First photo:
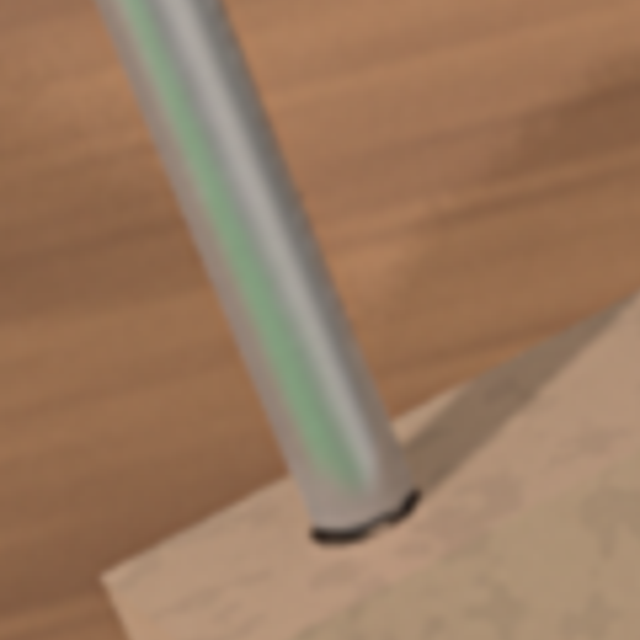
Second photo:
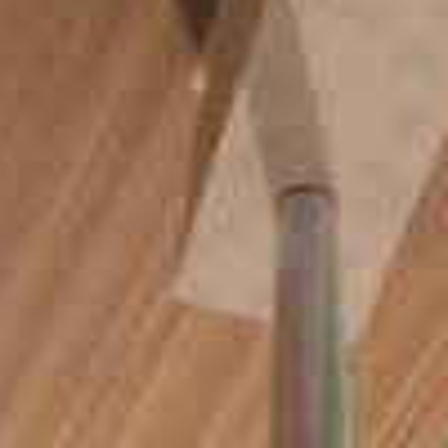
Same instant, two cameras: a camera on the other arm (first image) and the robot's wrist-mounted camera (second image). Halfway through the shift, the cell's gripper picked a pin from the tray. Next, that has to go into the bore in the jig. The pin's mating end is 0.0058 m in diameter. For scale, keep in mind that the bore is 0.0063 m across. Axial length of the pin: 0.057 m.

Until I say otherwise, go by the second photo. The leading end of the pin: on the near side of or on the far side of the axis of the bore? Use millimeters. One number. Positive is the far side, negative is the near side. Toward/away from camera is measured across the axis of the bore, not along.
0
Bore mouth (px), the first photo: [365, 515]
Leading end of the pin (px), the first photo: [367, 512]
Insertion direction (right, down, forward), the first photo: [0.34, 0.79, 0.50]
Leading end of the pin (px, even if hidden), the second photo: [307, 214]
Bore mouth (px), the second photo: [306, 214]
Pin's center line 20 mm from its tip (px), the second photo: [307, 338]
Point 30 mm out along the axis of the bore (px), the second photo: [306, 416]
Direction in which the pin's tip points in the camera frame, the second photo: [0.00, -0.62, 0.78]
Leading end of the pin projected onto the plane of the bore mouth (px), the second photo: [307, 213]
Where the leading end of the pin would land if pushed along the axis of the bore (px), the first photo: [368, 514]
